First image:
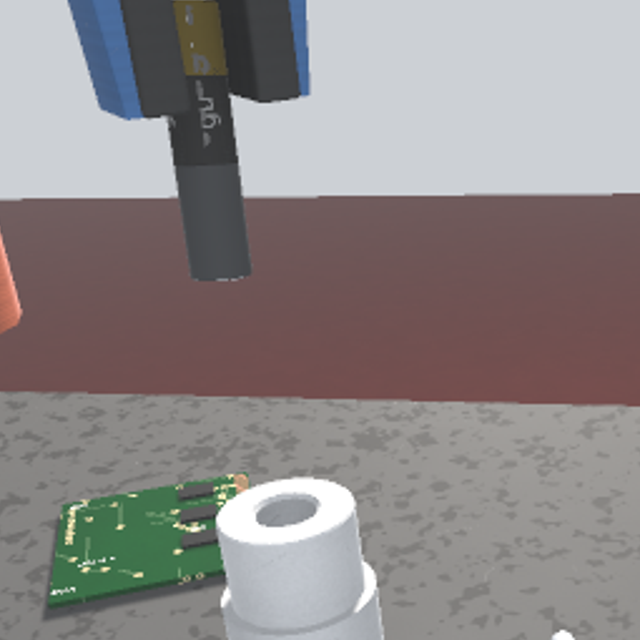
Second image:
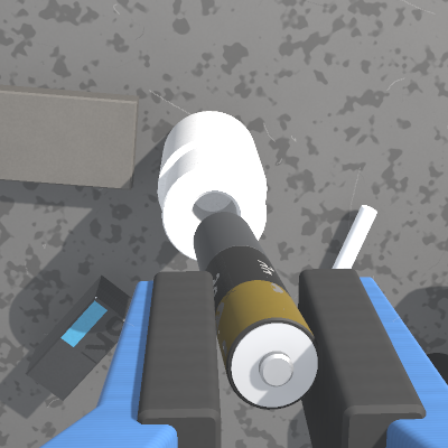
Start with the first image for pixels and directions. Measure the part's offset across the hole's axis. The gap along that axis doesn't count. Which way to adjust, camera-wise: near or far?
Near.
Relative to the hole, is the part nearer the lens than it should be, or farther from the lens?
Farther
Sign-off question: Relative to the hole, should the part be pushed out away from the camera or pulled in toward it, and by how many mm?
In toward the camera, 11 mm
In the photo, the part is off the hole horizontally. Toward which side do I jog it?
The right side
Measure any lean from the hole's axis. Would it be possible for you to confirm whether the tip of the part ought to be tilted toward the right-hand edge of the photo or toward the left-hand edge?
It ought to be tilted toward the right-hand edge.
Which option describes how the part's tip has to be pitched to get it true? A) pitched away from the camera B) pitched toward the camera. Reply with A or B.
A
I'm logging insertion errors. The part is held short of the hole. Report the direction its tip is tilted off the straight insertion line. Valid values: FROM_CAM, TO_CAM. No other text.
TO_CAM
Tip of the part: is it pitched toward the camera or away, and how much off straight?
Toward, 8°
